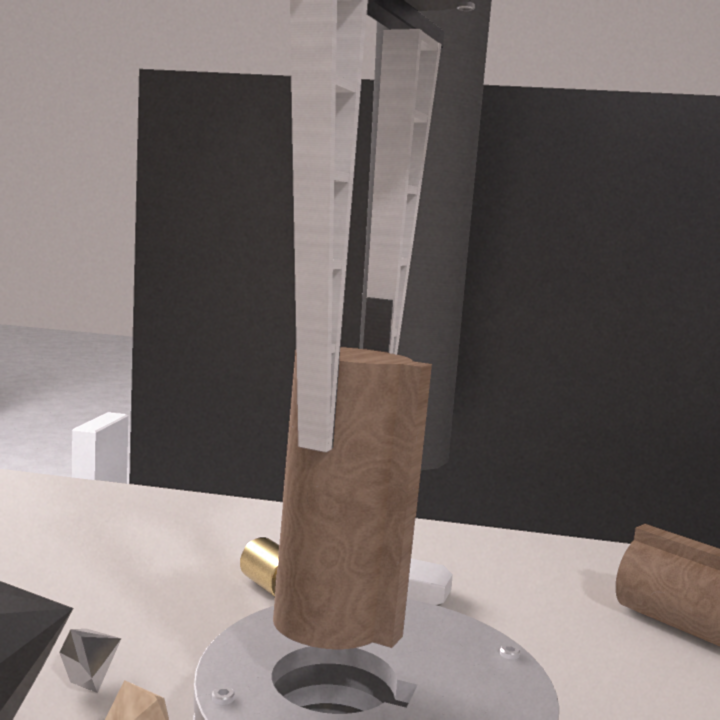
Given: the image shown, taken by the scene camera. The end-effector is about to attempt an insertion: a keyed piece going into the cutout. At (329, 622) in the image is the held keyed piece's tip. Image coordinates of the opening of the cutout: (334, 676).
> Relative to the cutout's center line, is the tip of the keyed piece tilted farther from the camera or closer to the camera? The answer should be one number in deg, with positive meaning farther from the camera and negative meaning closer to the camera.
-2
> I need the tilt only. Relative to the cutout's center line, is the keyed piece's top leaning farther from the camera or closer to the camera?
farther
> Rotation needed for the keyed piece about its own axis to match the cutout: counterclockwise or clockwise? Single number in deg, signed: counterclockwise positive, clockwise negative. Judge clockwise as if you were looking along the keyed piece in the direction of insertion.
6
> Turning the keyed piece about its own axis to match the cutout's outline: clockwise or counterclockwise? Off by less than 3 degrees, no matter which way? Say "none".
counterclockwise
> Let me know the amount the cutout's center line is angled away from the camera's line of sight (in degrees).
59 degrees
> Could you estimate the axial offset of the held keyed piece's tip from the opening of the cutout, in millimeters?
17.9 mm
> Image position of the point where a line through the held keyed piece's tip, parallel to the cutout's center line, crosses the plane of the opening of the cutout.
(325, 674)
